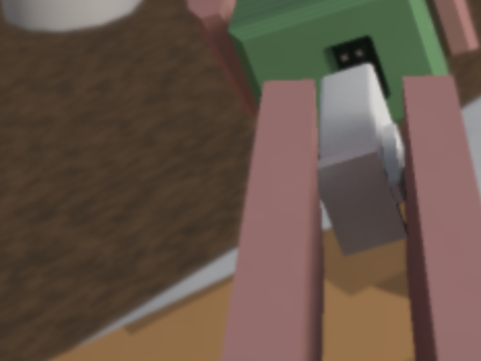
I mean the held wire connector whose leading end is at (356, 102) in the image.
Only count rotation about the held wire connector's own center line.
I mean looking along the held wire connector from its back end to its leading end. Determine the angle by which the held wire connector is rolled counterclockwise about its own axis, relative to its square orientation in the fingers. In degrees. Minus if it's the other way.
16
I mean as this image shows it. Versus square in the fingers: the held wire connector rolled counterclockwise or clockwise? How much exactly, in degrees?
Counterclockwise, 16 deg
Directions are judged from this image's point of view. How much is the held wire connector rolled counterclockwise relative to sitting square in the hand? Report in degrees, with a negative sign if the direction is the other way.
16
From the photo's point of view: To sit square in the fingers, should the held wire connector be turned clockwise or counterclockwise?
Clockwise
